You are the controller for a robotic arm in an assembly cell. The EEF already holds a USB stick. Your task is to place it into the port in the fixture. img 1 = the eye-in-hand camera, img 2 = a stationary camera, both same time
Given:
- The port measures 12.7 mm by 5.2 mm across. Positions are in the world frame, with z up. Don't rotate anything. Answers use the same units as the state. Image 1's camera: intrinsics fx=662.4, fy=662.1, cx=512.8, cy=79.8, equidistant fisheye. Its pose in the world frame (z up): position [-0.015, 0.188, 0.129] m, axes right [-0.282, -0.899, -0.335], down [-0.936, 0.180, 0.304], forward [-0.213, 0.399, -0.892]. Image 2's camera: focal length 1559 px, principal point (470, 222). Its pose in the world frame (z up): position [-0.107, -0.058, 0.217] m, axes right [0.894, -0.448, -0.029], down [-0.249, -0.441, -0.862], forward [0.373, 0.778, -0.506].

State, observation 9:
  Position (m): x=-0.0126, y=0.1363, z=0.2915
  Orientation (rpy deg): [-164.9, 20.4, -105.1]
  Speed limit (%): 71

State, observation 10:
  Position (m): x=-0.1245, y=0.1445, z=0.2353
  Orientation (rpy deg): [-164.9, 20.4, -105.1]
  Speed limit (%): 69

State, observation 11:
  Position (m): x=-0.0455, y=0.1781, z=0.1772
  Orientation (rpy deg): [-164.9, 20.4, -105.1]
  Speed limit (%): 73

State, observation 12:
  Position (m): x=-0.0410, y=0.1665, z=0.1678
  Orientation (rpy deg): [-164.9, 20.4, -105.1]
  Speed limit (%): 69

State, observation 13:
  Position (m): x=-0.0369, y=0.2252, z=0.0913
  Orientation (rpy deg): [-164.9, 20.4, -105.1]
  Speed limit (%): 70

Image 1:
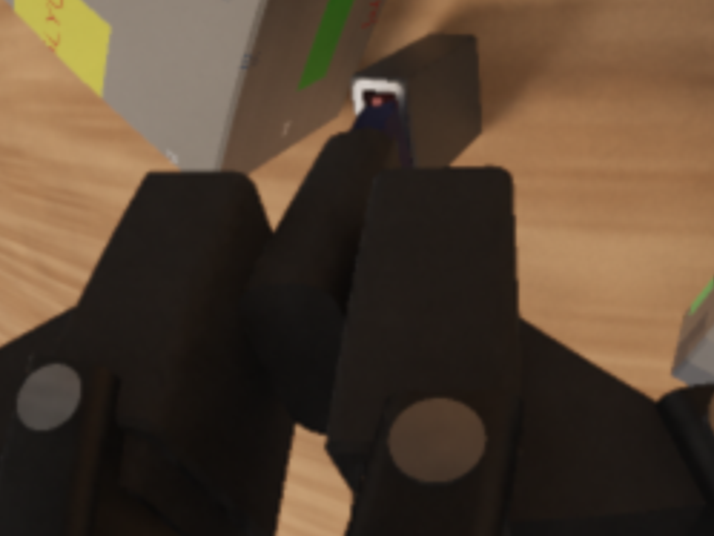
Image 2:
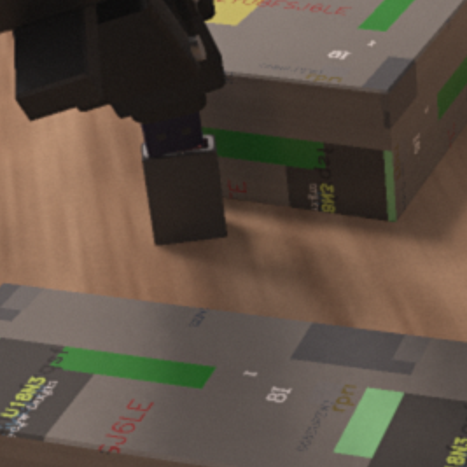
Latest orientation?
[-164.9, 20.4, -105.1]
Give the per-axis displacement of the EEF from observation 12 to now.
x=0.0041, y=0.0587, z=-0.0765
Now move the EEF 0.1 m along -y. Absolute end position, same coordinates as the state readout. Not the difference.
x=-0.0369, y=0.1252, z=0.0913
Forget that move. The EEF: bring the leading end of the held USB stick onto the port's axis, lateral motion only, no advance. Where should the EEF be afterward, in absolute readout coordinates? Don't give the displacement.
x=-0.0358, y=0.2265, z=0.0913
